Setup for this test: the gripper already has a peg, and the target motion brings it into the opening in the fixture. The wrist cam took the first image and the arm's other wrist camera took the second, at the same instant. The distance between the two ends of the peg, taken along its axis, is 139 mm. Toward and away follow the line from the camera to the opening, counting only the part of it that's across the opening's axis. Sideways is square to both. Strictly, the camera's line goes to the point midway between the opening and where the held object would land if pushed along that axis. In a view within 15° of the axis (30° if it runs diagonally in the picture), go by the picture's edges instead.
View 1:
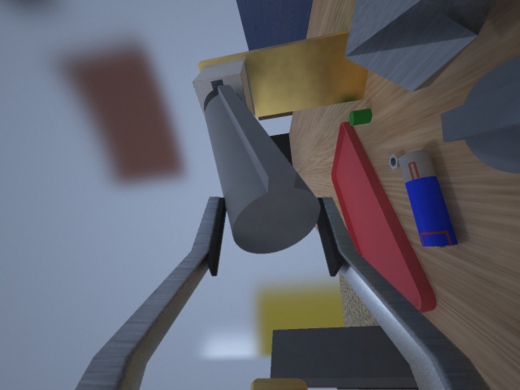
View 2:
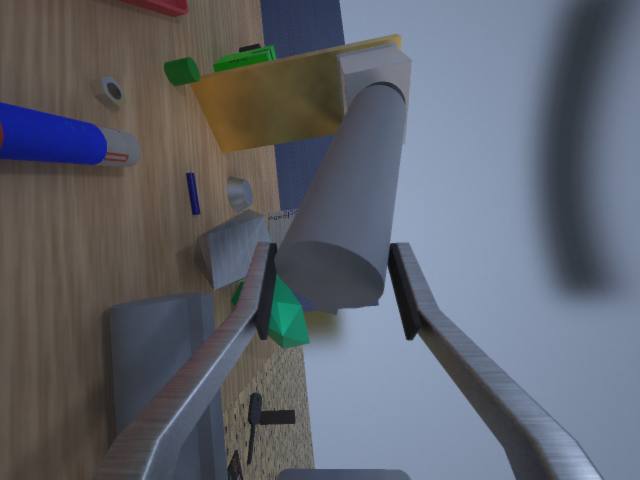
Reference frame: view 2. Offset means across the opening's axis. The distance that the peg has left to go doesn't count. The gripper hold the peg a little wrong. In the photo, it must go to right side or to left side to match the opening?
Right side

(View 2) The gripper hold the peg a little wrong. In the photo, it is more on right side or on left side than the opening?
Left side

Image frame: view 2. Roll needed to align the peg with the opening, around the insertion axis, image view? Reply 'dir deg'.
ccw 9.9

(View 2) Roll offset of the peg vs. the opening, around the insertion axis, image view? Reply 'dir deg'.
cw 9.9

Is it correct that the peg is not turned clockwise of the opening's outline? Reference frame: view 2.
No

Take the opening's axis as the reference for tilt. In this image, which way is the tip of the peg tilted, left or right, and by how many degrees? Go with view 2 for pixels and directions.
Right, 15.1 degrees

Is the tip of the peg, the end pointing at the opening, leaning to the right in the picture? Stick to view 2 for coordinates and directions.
Yes

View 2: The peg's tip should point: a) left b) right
a

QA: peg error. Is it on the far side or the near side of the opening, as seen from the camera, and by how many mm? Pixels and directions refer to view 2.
Near side, 2.9 mm

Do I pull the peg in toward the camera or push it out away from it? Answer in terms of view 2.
Push it out away from the camera, 2.9 mm.
